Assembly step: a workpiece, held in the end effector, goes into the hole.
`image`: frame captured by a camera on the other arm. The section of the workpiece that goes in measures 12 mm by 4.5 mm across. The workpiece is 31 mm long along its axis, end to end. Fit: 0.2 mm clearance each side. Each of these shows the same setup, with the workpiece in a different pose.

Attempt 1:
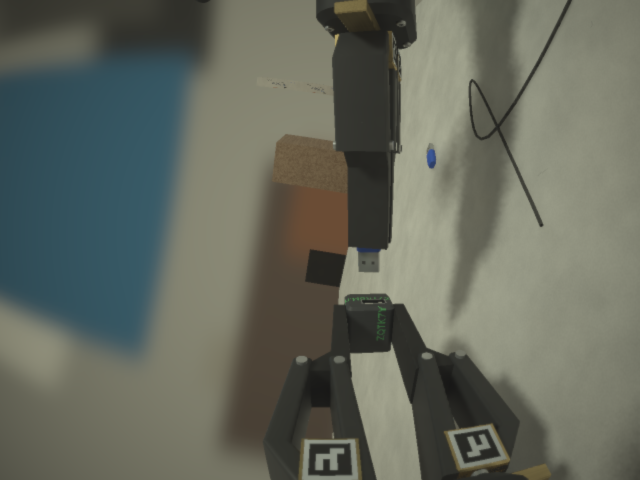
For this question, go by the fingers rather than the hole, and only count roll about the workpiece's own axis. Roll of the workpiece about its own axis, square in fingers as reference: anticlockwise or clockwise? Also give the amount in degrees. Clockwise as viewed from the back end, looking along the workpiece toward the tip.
0 deg
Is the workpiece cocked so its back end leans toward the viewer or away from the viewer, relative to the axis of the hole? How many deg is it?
away, 2 deg
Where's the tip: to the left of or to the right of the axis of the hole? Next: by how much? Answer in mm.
left, 3.1 mm
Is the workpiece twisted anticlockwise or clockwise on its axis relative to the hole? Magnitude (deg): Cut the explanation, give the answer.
clockwise, 19 deg
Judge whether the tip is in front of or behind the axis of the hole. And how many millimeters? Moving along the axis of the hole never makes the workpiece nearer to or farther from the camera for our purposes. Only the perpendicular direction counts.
behind, 14.6 mm
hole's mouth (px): (373, 301)
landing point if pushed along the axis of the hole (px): (368, 291)
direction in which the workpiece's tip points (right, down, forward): [0.05, 0.98, 0.17]

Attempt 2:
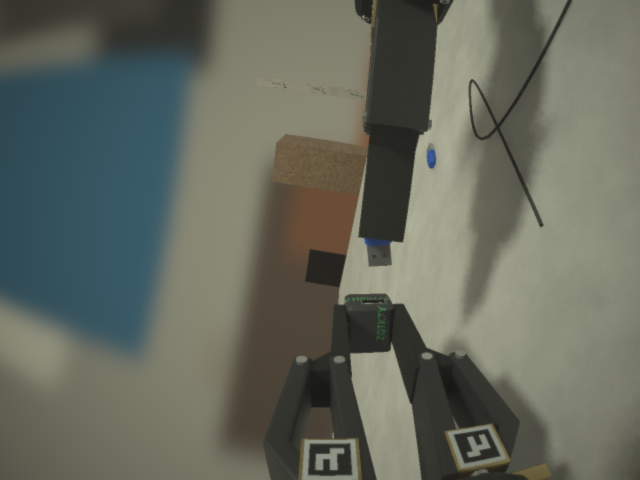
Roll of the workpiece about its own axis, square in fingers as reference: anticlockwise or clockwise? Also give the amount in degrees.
clockwise, 5 deg
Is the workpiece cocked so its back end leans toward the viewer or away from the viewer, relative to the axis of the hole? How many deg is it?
toward, 7 deg
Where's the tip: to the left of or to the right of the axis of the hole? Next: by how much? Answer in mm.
right, 2.7 mm
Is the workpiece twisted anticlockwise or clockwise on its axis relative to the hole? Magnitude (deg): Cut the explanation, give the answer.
clockwise, 13 deg
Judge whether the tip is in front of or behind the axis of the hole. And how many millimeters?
in front, 2.3 mm
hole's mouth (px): (373, 301)
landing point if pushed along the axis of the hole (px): (378, 303)
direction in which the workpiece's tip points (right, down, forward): [0.14, 0.94, 0.32]

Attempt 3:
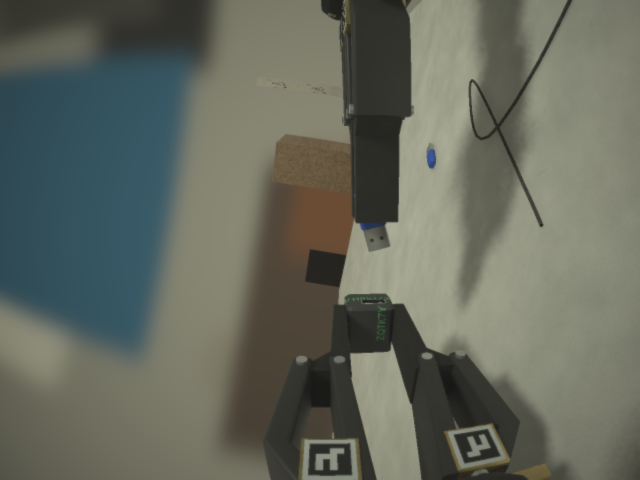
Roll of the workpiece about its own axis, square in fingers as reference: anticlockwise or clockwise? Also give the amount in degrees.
clockwise, 15 deg
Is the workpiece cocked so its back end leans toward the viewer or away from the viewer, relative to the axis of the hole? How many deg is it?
away, 3 deg
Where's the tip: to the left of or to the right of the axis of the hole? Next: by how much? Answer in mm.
right, 2.2 mm
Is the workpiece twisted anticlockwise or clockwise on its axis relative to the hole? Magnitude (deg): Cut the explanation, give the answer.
clockwise, 16 deg
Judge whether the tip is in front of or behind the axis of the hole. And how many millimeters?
behind, 4.8 mm
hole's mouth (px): (373, 301)
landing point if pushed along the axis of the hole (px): (377, 298)
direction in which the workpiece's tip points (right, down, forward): [0.28, 0.95, 0.11]

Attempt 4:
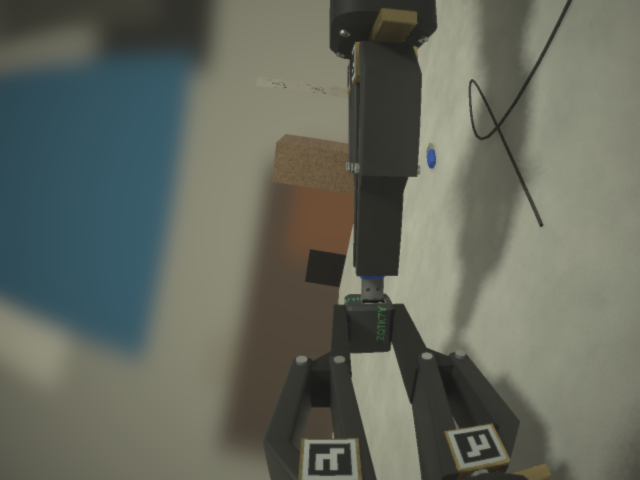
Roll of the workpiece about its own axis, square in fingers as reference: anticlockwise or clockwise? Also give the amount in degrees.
0 deg
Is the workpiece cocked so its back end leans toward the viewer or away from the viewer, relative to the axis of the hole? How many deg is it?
toward, 1 deg
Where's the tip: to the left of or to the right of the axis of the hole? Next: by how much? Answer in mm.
left, 0.9 mm
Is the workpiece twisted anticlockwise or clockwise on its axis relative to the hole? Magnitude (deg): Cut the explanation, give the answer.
0 deg
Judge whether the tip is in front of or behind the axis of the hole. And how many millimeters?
behind, 2.0 mm
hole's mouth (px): (373, 301)
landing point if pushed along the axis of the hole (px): (371, 299)
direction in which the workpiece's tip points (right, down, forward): [0.03, 0.97, 0.23]

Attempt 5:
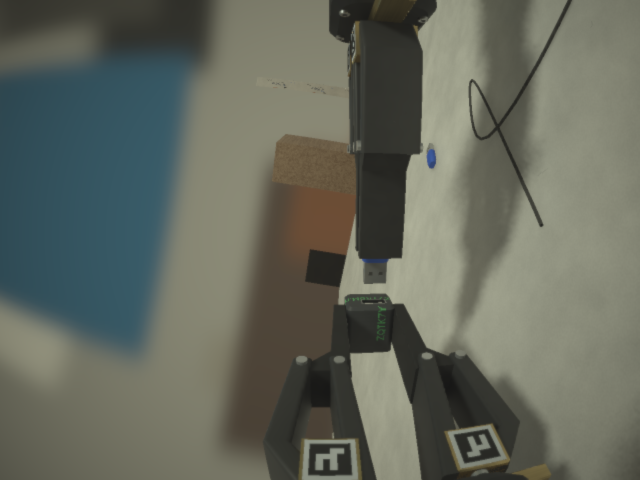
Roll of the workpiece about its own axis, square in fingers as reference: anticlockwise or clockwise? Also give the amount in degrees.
0 deg
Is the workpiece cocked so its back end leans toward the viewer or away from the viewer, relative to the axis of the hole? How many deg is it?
0 deg
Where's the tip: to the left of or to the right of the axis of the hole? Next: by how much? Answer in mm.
0.0 mm
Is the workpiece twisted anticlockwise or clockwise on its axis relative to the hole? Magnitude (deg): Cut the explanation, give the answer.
0 deg
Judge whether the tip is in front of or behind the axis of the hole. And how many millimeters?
0.0 mm
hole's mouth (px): (373, 301)
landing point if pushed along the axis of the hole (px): (373, 301)
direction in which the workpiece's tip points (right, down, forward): [0.00, 0.98, 0.22]

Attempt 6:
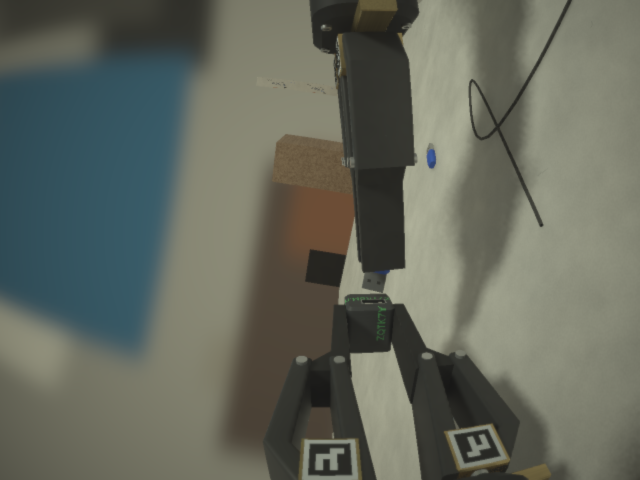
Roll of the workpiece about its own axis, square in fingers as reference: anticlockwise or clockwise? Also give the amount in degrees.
clockwise, 17 deg
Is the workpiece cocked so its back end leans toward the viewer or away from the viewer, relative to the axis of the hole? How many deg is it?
toward, 9 deg
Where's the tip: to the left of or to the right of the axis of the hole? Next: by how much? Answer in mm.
left, 0.8 mm
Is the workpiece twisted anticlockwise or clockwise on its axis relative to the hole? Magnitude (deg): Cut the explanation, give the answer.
clockwise, 18 deg
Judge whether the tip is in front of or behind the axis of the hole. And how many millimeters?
behind, 3.6 mm
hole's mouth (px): (373, 301)
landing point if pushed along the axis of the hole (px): (372, 298)
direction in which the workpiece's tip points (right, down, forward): [-0.12, 0.92, 0.38]

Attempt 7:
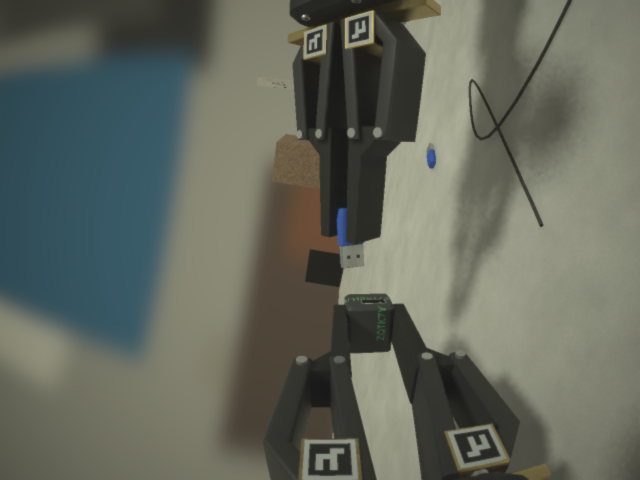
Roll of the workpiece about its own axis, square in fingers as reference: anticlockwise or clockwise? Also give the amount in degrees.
clockwise, 31 deg
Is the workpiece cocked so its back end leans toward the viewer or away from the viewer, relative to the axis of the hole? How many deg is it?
away, 7 deg
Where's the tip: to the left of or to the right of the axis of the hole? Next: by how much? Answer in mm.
left, 11.9 mm
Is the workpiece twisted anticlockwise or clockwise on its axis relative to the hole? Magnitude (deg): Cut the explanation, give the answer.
anticlockwise, 13 deg
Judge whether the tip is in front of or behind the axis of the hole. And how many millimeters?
behind, 3.5 mm
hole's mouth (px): (373, 301)
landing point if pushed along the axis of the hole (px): (351, 298)
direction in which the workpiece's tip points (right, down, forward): [0.07, 0.99, 0.09]

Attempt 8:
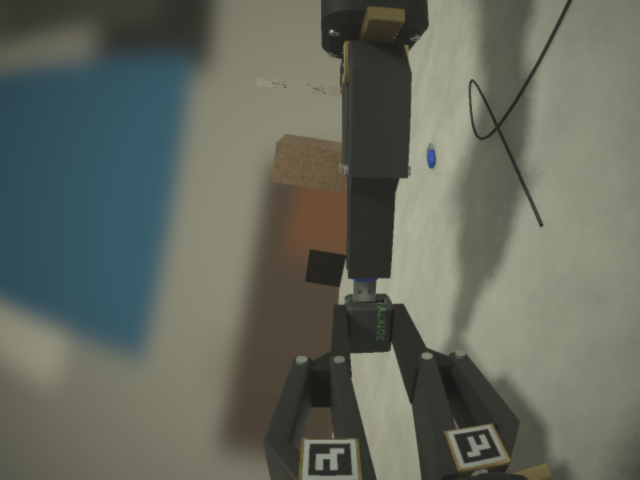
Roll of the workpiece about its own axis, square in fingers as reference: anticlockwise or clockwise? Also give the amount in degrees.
0 deg
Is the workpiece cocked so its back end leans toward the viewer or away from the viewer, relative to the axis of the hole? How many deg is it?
0 deg
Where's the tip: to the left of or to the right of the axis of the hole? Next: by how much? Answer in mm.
left, 5.2 mm
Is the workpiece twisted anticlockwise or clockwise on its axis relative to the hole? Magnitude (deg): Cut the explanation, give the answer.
clockwise, 1 deg
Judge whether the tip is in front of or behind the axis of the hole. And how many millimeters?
in front, 0.7 mm
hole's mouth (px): (373, 301)
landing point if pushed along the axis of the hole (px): (363, 301)
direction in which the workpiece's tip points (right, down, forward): [-0.01, 0.97, 0.22]
